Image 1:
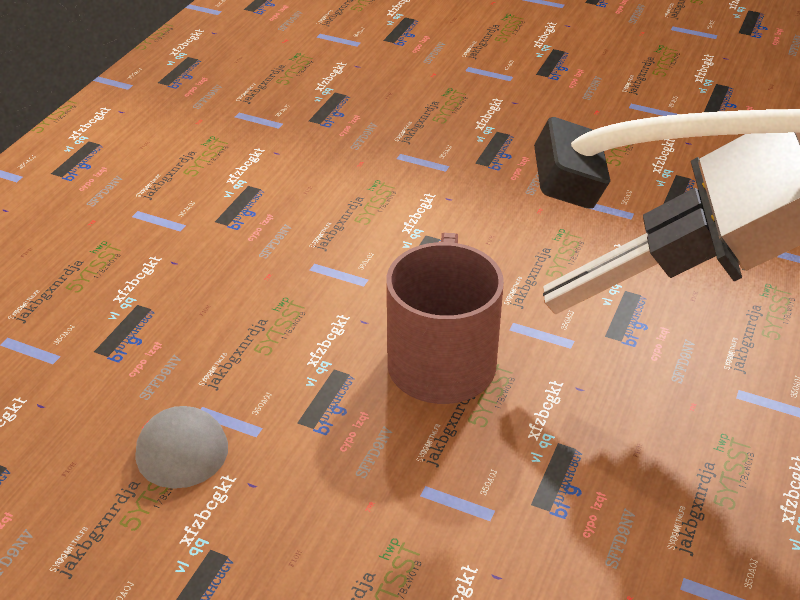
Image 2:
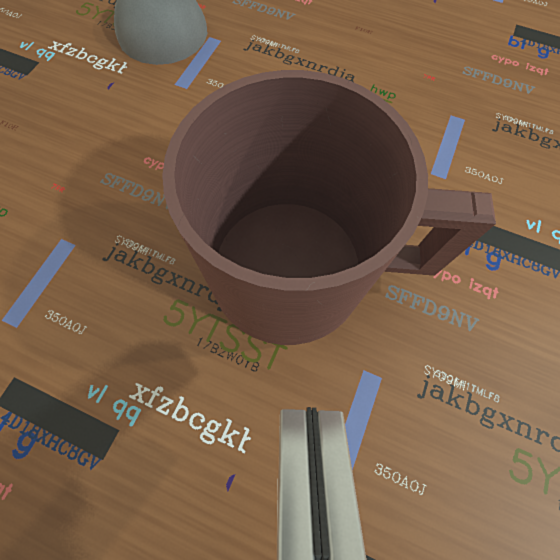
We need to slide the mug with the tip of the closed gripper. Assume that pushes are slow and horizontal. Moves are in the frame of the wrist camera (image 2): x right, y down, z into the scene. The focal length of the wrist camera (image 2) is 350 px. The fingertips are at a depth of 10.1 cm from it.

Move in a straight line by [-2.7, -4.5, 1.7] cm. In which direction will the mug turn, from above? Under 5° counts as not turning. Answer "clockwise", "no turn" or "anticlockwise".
clockwise

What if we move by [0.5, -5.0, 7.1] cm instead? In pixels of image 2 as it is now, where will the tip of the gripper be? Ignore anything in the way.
[308, 262]

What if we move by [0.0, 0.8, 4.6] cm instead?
[299, 397]

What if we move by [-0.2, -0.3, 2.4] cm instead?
[297, 388]
